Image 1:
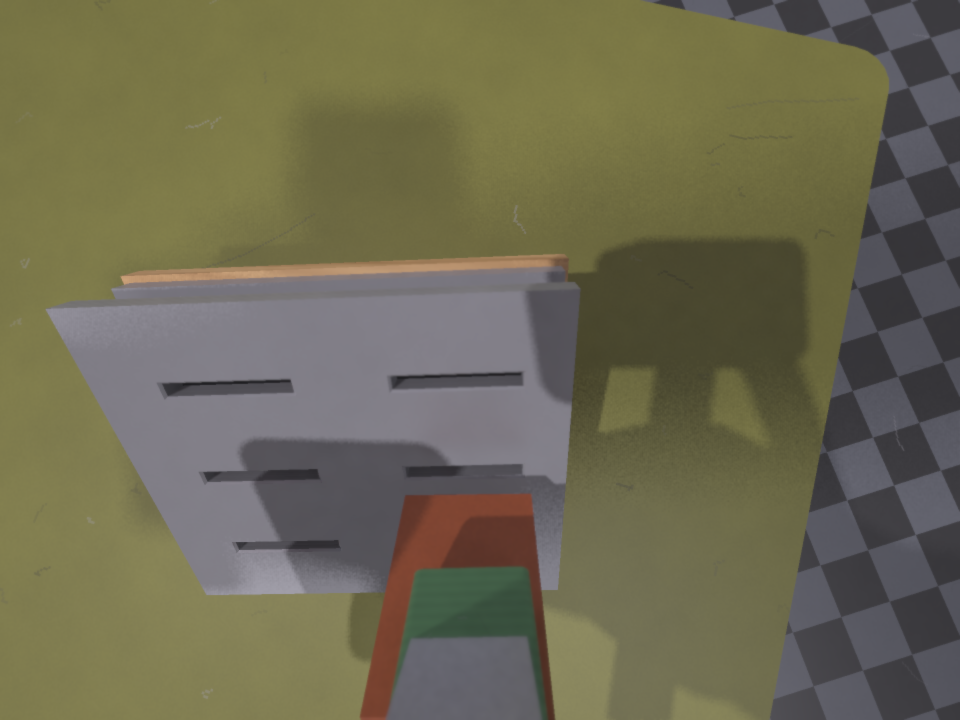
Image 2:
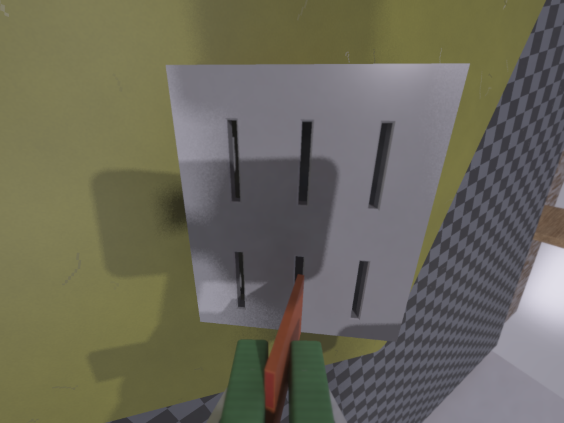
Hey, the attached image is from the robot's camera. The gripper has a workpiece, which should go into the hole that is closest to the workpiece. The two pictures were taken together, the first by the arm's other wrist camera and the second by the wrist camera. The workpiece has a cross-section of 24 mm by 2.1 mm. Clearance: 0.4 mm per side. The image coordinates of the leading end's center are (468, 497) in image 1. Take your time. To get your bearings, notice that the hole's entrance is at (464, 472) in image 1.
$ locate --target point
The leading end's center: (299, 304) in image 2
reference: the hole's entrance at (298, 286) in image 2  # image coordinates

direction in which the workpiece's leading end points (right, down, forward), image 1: [0.02, -0.58, 0.82]
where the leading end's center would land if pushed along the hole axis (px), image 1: (469, 469)
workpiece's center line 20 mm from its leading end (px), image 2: (284, 359)
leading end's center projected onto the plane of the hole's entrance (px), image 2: (300, 289)
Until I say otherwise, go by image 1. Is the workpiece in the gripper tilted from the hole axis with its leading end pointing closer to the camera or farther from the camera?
closer
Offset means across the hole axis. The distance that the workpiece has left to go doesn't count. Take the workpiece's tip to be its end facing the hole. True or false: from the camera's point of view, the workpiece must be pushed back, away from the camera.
True
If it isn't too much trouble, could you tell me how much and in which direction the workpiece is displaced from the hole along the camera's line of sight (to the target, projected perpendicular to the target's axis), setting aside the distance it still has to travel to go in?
0.9 mm toward the camera
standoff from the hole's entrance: 7.7 mm
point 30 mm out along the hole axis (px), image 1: (453, 622)
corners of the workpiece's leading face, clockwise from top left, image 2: (298, 273), (304, 274), (300, 333), (294, 331)
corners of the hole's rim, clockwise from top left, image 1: (404, 468), (522, 465), (522, 476), (406, 478)
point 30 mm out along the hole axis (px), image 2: (293, 368)
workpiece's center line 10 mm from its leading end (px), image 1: (465, 548)
